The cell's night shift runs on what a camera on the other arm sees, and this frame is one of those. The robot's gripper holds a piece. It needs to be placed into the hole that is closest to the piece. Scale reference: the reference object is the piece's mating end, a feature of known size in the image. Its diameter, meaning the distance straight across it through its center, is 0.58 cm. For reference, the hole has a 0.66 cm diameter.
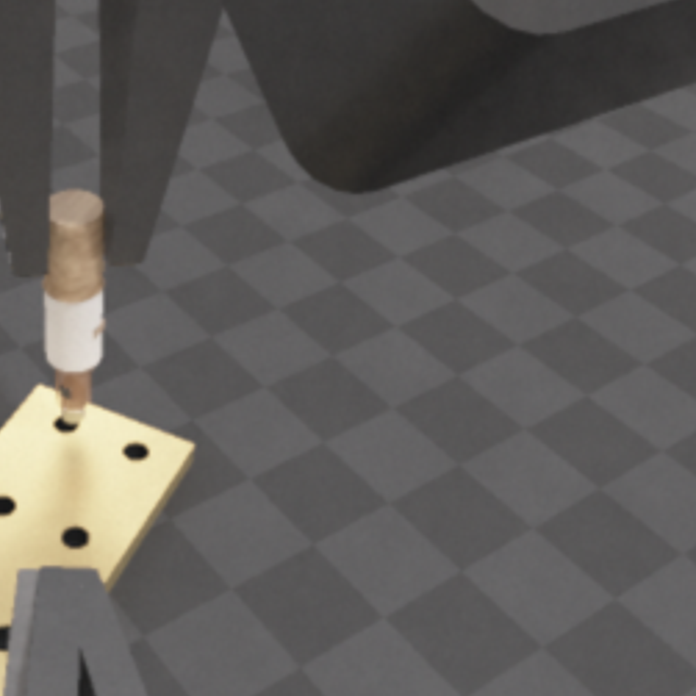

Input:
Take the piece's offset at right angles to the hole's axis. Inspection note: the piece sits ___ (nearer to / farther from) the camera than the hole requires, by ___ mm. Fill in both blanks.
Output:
Nearer to, 2.7 mm
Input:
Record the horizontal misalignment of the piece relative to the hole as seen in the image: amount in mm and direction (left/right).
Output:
1.9 mm right
